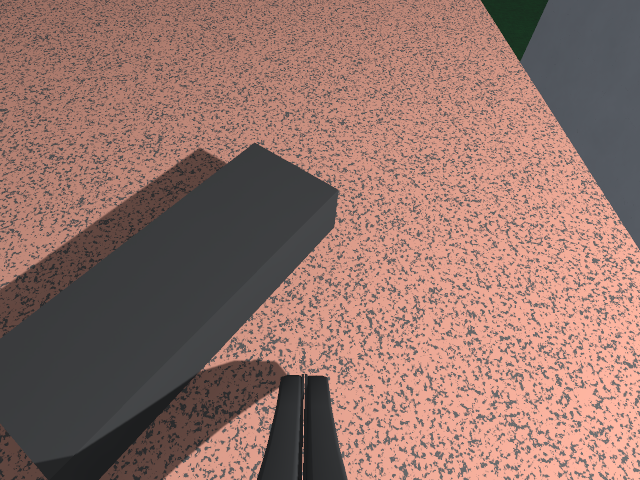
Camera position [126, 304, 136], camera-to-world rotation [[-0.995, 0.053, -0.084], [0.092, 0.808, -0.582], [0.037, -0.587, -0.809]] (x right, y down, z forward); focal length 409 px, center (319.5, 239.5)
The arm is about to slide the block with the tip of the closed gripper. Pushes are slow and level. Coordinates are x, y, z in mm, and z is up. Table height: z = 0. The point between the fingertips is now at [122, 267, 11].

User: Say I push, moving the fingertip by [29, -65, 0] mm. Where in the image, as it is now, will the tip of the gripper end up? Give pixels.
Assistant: [218, 219]

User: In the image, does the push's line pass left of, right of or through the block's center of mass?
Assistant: Right of it

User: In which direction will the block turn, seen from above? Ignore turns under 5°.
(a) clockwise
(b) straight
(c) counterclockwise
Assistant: c
